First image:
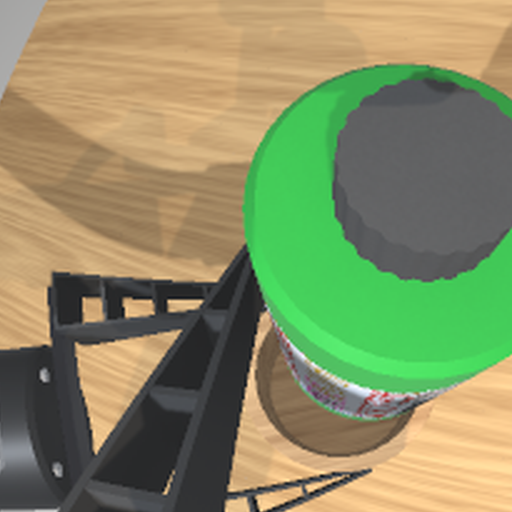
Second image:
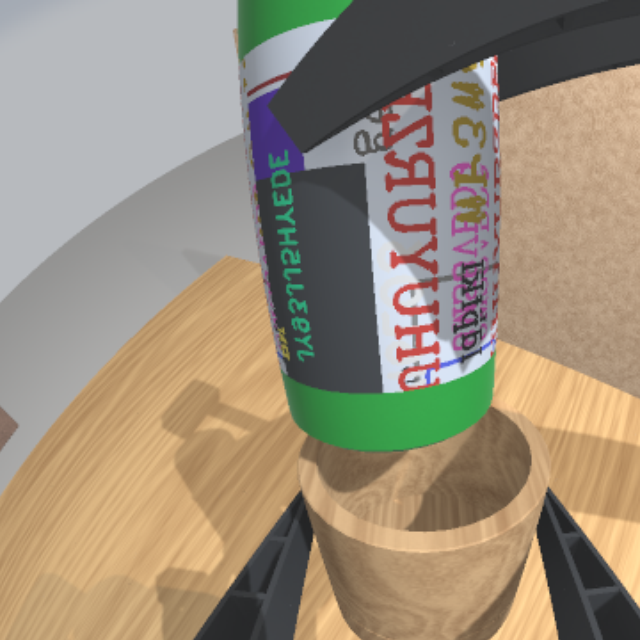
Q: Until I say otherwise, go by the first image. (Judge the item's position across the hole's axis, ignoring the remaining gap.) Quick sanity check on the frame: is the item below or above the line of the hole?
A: Above
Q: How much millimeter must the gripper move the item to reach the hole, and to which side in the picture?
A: 9 mm to the left
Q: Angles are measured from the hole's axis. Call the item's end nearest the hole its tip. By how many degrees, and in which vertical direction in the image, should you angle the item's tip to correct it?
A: 2° up
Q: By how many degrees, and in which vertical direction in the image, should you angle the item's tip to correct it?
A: 2° up
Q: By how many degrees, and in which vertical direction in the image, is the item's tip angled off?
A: 2° down
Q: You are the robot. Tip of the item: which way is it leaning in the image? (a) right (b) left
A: b
